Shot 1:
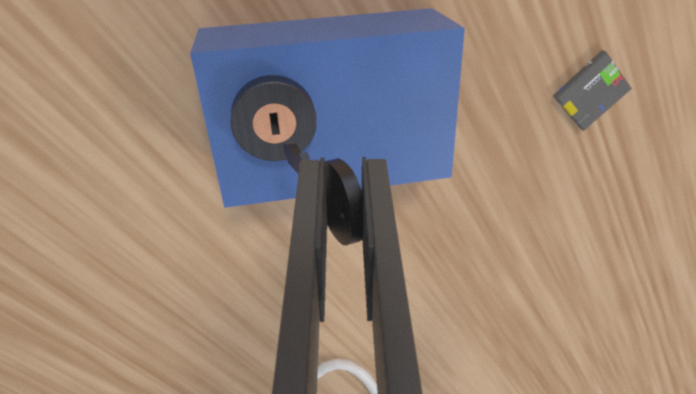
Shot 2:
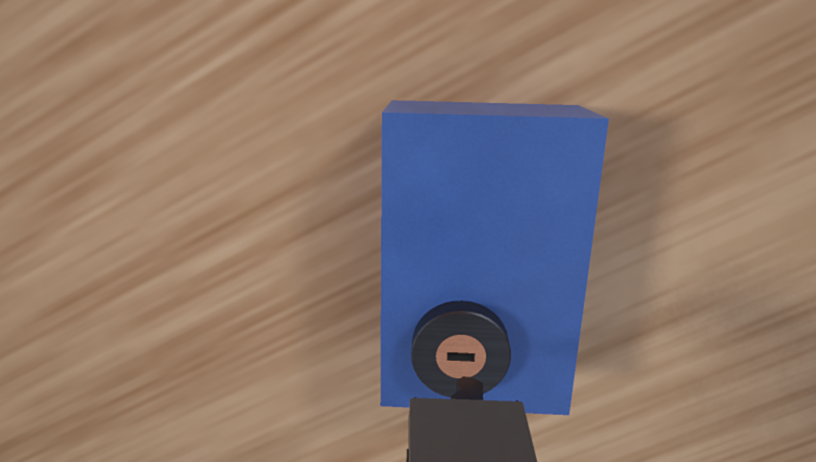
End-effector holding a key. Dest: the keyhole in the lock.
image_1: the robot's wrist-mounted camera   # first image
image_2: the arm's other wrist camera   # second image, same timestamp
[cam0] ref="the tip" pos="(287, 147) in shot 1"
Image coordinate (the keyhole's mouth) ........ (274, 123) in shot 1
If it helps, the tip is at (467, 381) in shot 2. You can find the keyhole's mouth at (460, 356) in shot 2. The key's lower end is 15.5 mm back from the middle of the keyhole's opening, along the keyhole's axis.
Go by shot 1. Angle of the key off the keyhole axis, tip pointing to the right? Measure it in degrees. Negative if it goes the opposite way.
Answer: -15

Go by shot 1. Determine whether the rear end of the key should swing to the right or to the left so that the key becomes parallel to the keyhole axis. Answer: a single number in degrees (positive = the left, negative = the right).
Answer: 15

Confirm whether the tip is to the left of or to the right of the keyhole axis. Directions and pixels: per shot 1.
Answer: Right

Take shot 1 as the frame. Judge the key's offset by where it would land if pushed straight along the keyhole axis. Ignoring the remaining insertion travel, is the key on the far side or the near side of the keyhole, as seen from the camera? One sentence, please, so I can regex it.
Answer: It is on the far side.

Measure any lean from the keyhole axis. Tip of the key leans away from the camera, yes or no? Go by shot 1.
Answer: Yes

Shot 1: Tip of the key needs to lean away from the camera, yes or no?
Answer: No
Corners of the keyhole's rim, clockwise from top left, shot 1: (268, 113), (277, 112), (280, 134), (272, 135)
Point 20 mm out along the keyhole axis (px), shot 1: (278, 153)
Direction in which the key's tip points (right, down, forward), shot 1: [-0.42, -0.41, 0.81]
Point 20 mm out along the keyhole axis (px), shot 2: (464, 402)
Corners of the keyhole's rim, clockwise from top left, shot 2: (447, 351), (475, 353), (474, 361), (446, 360)
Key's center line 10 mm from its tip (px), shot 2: (466, 396)
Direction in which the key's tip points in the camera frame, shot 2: [0.12, -0.07, 0.99]
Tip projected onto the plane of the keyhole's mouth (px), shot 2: (464, 347)
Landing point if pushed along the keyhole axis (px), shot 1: (283, 125)
